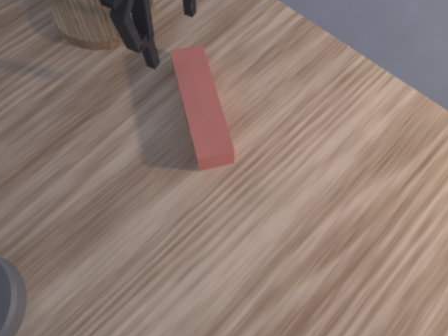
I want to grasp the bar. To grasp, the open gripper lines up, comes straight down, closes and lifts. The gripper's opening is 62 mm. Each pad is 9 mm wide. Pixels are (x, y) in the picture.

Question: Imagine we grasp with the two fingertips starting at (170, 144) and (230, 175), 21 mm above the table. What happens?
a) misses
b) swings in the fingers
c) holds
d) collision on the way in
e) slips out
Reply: e
